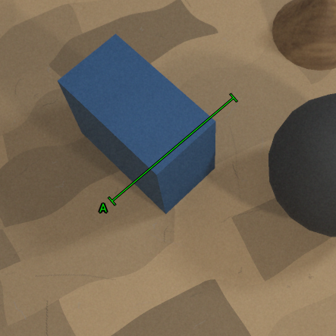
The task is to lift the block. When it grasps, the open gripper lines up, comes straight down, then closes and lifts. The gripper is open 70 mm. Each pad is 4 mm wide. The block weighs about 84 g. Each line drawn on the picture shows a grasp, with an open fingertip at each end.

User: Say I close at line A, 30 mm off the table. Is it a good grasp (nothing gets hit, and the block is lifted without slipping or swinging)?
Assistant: Yes.
